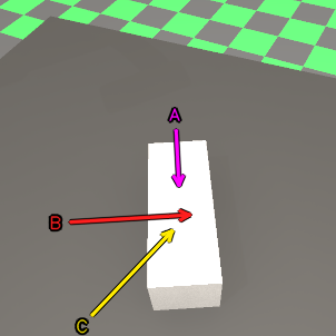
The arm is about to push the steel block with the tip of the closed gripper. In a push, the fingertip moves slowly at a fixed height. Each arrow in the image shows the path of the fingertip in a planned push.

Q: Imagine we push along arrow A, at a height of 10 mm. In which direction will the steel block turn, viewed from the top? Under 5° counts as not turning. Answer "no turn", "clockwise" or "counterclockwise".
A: no turn
